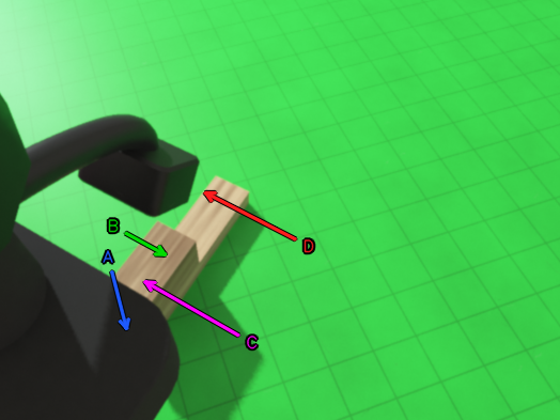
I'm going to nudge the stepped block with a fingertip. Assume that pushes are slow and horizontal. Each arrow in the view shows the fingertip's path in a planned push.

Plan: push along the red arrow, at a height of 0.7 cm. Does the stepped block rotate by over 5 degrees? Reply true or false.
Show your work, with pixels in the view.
The push goes from (295, 239) to (205, 192).
In the view, it goes mostly left.
The center of mass is at (172, 261). Projected to the push's height, it's at (174, 268).
The push's line passes above the center of mass.
Pushing left, above the center of mass, turns it counterclockwise.
Answer: true
